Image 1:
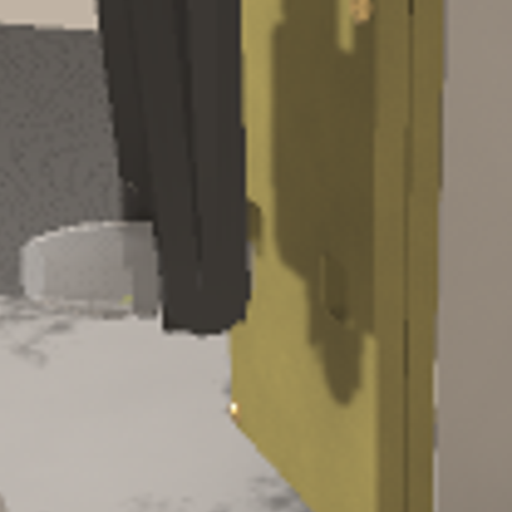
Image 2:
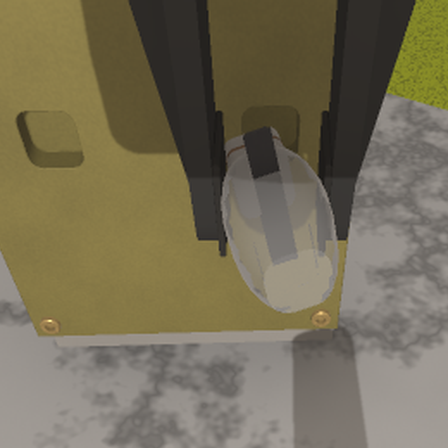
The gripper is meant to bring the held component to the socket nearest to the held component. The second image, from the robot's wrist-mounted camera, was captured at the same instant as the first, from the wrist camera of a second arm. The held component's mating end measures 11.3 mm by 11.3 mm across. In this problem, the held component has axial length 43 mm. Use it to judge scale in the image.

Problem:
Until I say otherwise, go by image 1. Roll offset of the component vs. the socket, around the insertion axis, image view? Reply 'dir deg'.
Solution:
ccw 12.1
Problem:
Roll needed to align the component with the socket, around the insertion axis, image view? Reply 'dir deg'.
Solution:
cw 12.1
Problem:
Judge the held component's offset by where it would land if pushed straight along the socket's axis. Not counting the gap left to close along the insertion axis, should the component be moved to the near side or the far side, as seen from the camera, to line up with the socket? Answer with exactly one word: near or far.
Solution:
near
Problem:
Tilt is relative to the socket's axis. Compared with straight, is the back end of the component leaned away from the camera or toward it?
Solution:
Toward the camera
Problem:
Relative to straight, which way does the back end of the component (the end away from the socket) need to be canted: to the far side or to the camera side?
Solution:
Far side
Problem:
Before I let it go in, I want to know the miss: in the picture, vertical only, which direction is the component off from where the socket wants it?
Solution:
Up
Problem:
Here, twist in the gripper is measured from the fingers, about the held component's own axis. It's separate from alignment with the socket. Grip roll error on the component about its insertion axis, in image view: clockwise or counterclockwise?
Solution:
counterclockwise
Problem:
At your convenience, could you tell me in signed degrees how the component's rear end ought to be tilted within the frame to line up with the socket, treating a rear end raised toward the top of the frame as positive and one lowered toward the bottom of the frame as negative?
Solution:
-4.6°
